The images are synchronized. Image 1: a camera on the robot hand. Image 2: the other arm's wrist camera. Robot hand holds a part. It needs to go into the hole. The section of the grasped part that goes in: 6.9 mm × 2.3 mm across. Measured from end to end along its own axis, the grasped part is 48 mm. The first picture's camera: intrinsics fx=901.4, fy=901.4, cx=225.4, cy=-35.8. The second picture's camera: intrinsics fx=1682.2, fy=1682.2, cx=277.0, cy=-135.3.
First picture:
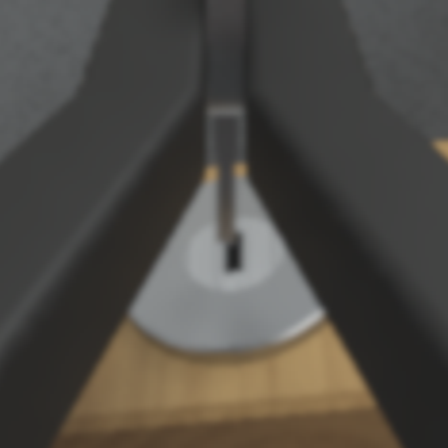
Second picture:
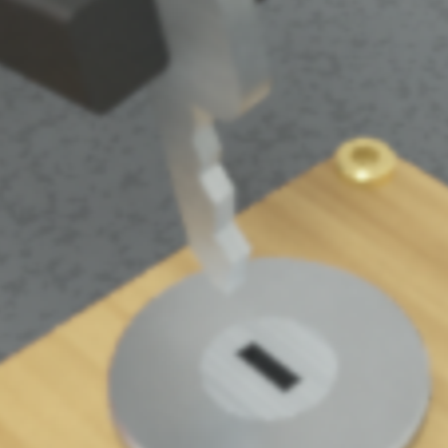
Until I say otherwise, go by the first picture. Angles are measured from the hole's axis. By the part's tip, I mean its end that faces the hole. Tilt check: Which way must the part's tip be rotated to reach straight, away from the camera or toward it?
The tip must be rotated 4° toward the camera.
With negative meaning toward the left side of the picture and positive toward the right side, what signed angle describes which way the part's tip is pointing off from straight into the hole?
-8°
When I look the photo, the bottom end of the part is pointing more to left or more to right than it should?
left
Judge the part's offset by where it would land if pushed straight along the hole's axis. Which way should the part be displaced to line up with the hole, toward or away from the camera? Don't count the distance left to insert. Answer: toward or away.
away
